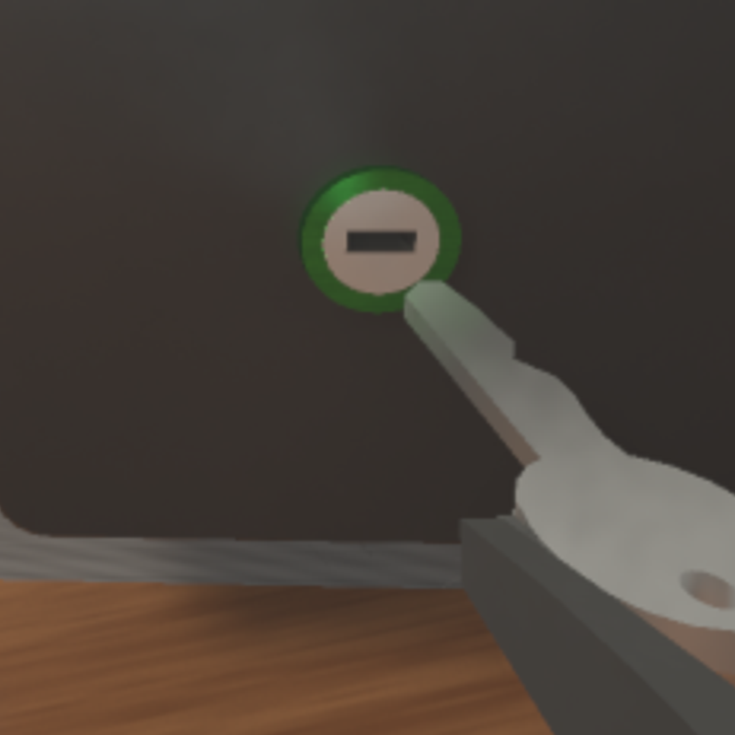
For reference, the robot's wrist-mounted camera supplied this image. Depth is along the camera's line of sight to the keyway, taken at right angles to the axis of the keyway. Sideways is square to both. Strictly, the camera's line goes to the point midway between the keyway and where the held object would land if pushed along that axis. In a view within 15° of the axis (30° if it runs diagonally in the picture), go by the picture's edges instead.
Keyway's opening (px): x=380, y=242
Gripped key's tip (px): x=429, y=292
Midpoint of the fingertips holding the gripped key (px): x=635, y=544
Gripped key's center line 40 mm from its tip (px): x=650, y=544
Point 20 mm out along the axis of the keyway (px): x=456, y=329
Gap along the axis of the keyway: 12.0 mm
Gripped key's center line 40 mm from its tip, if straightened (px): x=645, y=541
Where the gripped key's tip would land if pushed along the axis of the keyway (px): x=386, y=242
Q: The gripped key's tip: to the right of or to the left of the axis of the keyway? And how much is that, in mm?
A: Right, 0.5 mm
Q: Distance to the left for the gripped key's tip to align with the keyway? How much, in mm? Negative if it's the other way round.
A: 0.5
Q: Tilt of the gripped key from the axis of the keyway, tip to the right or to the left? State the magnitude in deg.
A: 0°
